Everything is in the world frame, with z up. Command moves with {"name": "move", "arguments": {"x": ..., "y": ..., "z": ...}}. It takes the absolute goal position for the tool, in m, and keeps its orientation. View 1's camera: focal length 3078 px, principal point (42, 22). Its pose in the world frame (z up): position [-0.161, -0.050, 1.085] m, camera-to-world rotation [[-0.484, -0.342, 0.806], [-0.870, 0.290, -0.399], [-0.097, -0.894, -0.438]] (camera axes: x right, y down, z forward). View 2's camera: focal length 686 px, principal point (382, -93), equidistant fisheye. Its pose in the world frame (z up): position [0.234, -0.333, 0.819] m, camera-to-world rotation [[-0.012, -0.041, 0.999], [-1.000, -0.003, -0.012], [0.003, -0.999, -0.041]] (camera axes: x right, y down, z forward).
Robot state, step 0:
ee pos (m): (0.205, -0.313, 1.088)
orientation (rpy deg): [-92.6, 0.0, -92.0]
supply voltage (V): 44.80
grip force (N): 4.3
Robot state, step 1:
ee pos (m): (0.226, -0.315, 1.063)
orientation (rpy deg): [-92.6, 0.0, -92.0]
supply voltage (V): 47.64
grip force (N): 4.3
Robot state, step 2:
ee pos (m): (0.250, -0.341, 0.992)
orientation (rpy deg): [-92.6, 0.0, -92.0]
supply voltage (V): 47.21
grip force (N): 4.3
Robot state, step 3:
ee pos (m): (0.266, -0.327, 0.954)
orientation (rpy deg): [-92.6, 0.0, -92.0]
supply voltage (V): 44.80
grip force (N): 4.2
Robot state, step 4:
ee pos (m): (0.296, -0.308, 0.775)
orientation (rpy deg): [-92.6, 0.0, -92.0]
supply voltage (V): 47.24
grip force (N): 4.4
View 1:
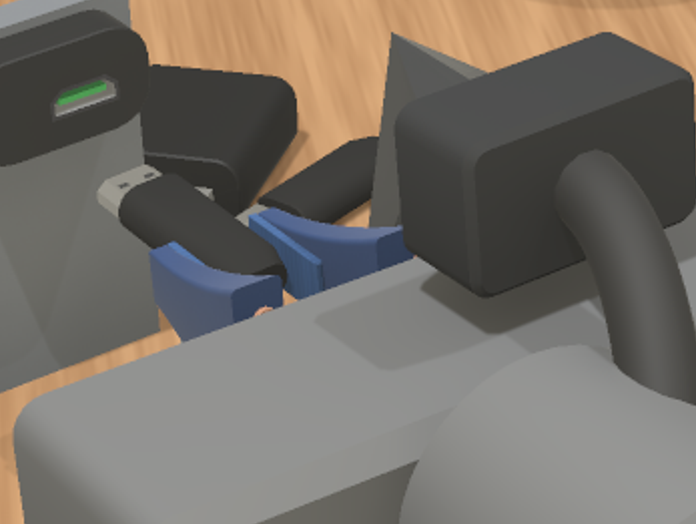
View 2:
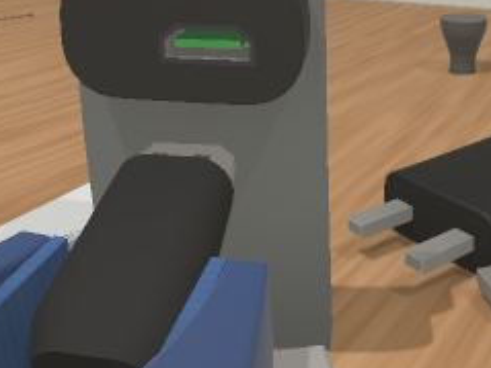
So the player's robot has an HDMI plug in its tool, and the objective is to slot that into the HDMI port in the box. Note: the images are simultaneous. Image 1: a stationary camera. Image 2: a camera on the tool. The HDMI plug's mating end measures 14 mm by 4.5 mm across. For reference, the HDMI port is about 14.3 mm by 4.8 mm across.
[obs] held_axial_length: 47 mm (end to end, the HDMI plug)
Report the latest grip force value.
4.4 N

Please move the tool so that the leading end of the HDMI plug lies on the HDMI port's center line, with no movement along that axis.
{"name": "move", "arguments": {"x": 0.296, "y": -0.308, "z": 0.789}}

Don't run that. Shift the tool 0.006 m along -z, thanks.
{"name": "move", "arguments": {"x": 0.296, "y": -0.308, "z": 0.769}}

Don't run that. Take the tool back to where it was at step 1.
{"name": "move", "arguments": {"x": 0.226, "y": -0.315, "z": 1.063}}
